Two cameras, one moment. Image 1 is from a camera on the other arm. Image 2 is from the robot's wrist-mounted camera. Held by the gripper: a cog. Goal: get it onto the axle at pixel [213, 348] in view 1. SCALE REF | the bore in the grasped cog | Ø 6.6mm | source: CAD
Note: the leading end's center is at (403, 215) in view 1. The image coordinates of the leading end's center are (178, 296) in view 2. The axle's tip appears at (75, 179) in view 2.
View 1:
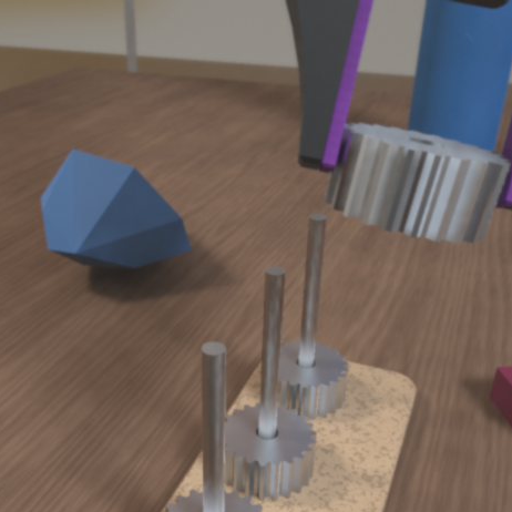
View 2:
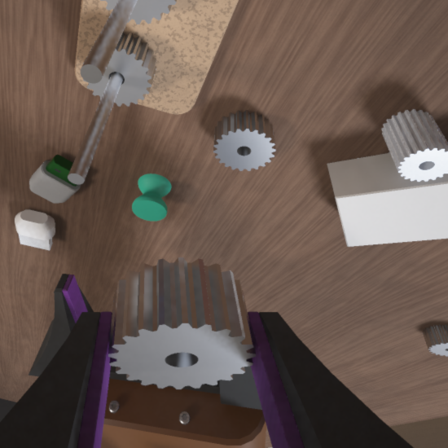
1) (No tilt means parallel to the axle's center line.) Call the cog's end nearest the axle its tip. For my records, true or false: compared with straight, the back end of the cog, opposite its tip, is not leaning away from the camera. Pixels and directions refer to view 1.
False

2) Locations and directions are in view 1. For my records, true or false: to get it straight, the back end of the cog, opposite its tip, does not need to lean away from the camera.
True

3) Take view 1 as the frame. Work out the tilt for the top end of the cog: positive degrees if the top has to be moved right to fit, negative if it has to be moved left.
-9°

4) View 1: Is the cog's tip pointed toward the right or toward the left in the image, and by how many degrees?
Toward the left, 9°
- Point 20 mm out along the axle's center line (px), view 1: (213, 260)
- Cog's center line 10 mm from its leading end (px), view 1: (419, 160)
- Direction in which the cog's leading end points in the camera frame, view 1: [-0.17, 0.90, 0.40]
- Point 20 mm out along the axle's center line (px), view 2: (52, 237)
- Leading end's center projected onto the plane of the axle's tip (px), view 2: (190, 189)
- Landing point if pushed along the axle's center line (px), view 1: (381, 358)
